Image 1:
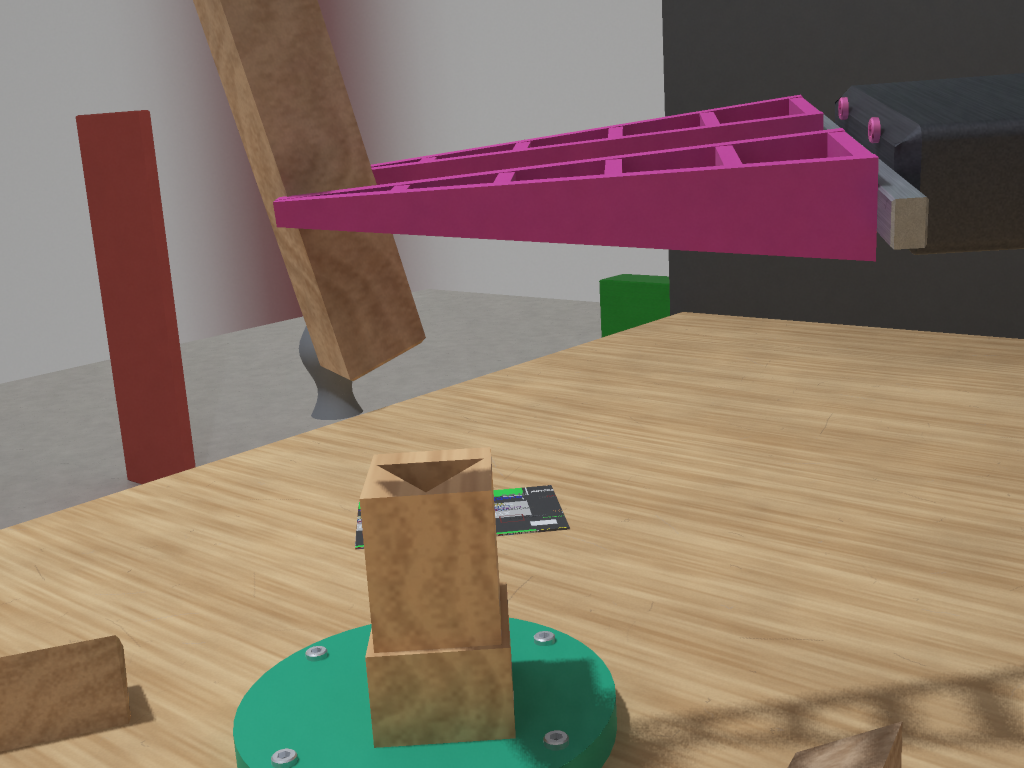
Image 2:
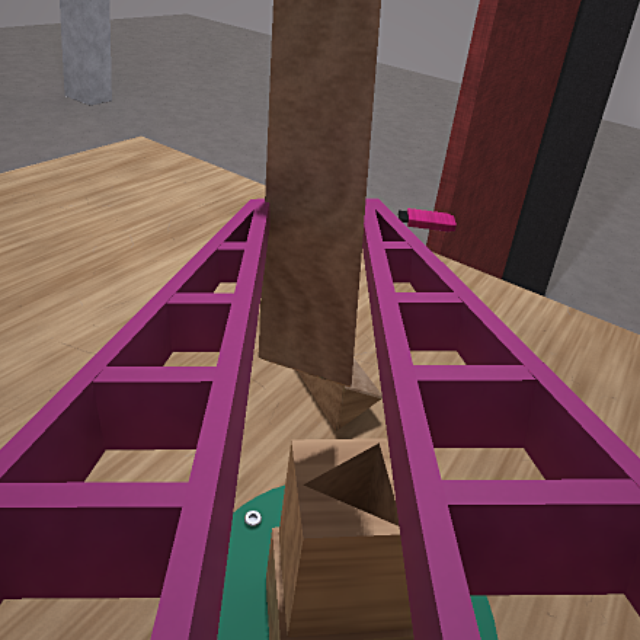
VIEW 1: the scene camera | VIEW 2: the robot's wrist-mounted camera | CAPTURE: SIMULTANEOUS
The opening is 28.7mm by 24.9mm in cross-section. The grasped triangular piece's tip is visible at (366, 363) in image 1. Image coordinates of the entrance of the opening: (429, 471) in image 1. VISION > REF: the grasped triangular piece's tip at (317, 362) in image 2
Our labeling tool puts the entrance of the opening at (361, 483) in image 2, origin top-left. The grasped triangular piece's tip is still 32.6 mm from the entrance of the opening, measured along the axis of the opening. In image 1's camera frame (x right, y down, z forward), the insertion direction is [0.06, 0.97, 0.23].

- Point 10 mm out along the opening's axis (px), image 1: (426, 434)
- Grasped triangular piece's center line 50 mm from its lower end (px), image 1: (298, 160)
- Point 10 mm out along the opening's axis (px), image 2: (367, 457)
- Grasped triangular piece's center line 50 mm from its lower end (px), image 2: (329, 180)
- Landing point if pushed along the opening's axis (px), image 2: (304, 451)
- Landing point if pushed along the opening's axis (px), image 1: (378, 493)
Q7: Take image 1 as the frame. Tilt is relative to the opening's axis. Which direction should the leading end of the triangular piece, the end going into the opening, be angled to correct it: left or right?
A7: left
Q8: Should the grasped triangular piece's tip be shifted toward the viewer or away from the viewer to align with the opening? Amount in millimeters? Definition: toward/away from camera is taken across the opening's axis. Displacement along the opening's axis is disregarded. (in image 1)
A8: Away, 14 mm
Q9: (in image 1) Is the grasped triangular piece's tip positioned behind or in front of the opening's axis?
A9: In front
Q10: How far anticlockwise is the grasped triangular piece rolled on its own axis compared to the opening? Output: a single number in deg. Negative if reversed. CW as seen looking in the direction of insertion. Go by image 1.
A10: -7.3
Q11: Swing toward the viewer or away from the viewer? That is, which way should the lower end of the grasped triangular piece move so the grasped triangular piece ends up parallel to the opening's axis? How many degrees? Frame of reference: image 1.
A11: Toward, 0.3°
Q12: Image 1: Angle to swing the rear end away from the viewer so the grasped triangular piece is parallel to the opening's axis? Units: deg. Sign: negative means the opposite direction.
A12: 0.3
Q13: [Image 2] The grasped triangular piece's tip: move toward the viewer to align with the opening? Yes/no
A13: Yes
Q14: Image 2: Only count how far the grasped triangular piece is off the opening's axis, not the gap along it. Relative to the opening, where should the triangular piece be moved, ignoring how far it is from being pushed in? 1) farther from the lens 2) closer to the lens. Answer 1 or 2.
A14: 2
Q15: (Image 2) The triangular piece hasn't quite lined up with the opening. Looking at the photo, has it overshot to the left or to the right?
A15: It has overshot to the left.
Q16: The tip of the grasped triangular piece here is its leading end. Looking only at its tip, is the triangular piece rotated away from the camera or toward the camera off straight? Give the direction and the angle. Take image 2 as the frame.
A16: Toward the camera, 12.1°
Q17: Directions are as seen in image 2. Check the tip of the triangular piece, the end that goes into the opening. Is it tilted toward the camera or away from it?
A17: Toward the camera
